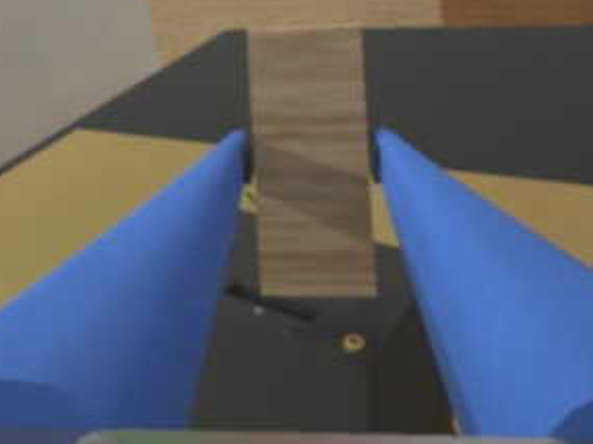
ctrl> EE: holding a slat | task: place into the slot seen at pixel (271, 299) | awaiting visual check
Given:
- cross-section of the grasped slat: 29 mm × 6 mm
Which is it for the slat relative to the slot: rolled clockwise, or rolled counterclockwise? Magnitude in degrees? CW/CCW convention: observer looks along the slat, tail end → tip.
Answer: Counterclockwise, 27.4°
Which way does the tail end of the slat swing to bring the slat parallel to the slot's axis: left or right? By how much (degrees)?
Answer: Right, 0.6°
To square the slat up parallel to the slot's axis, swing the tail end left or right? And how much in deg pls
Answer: Right, 0.6°
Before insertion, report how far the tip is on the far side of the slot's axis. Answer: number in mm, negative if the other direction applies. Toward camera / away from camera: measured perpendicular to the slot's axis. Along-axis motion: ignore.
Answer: -16.5
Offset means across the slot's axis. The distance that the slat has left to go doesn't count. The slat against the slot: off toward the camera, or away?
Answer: toward the camera
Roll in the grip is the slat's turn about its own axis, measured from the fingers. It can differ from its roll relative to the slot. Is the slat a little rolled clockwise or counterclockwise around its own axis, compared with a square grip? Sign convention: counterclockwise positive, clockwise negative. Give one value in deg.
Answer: -2.6
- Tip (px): (318, 290)
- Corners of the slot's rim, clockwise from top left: (223, 291), (236, 280), (323, 308), (311, 321)
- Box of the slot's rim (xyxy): [223, 280, 323, 321]
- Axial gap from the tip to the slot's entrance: 11.2 mm
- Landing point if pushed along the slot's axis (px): (320, 334)
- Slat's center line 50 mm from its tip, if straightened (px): (309, 95)
